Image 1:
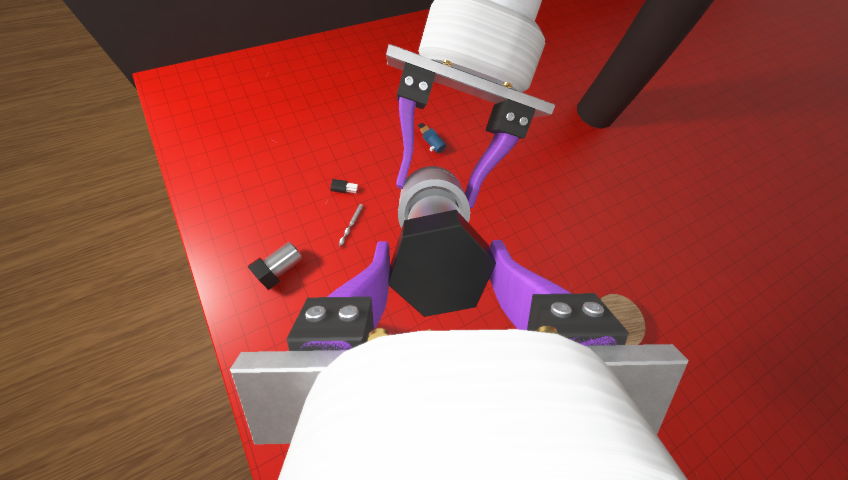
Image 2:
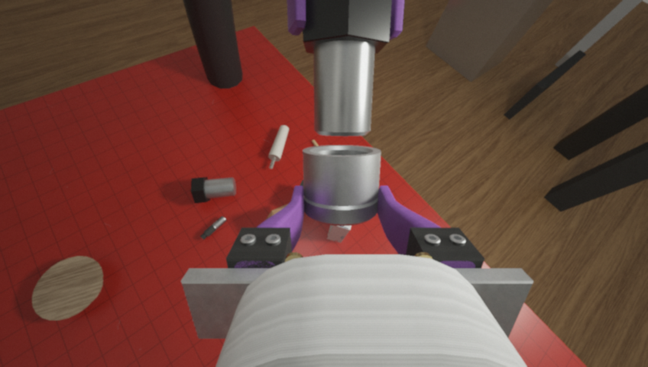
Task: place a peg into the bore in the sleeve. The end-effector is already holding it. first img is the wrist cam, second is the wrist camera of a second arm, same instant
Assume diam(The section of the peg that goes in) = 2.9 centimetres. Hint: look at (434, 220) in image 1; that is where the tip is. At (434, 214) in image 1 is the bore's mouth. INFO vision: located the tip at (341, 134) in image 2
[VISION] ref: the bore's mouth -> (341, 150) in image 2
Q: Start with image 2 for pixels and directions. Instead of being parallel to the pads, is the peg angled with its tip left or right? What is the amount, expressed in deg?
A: 0°
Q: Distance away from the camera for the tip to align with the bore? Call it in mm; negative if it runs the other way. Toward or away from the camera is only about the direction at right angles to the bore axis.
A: 0.0
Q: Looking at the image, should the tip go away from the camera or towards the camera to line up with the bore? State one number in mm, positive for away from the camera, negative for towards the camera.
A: 0.0
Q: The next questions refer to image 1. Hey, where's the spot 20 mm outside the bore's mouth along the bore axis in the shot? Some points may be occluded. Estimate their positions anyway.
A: (436, 228)
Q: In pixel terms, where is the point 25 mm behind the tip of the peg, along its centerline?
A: (437, 239)
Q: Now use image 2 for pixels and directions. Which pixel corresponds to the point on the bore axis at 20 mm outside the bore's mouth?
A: (342, 110)
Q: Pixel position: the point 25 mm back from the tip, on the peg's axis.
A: (343, 82)
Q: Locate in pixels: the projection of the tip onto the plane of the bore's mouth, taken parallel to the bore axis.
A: (341, 150)
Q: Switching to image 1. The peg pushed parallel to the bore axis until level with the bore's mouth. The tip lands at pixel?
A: (433, 214)
